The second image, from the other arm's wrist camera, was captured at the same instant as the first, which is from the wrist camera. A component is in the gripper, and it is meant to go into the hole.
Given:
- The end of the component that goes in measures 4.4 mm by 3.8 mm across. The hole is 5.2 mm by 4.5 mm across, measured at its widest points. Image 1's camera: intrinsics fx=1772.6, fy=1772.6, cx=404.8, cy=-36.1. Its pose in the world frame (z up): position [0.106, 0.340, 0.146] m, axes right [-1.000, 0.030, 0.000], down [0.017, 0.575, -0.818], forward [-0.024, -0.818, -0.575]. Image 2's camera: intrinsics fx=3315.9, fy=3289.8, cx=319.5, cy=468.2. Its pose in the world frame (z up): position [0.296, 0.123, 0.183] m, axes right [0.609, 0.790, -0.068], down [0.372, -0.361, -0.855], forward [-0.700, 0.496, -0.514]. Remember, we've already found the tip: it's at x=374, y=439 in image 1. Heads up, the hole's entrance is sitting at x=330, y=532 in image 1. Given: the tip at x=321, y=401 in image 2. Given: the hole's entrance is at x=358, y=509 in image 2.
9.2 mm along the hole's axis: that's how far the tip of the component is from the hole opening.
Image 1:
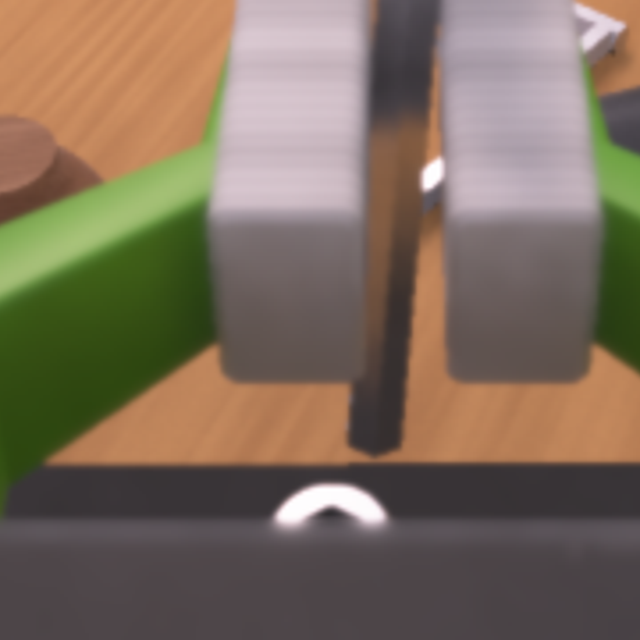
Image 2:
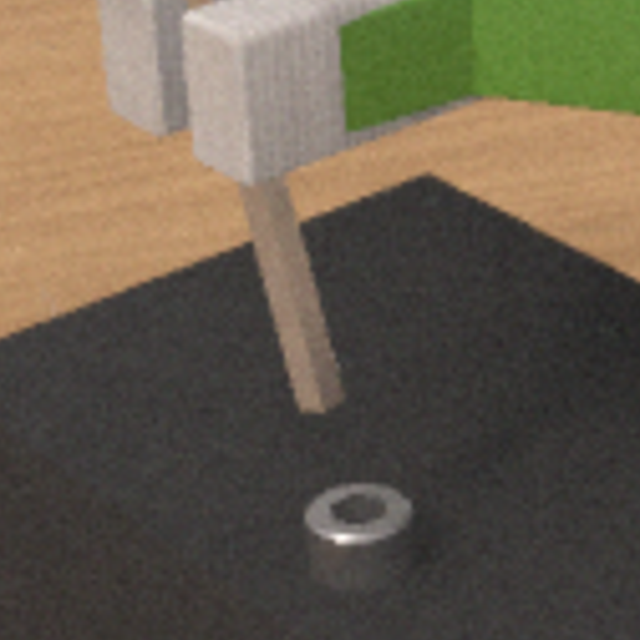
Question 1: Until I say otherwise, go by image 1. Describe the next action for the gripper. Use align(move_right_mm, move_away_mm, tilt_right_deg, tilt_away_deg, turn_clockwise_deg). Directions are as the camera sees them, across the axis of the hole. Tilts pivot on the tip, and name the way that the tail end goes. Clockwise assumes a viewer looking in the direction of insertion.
align(-3.2, -0.5, -4, -8, 0)
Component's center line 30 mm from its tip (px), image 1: x=402, y=62
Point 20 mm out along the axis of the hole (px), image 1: x=323, y=337
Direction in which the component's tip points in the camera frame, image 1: [-0.07, 0.89, 0.45]
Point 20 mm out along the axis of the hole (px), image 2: x=342, y=296
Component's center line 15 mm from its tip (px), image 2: x=279, y=245
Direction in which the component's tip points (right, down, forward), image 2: [0.22, 0.82, 0.53]
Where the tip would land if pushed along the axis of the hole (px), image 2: x=329, y=497
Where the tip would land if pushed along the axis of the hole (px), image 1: x=375, y=524

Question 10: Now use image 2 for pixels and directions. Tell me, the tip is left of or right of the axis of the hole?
Left

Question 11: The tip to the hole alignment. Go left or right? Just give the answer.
Right
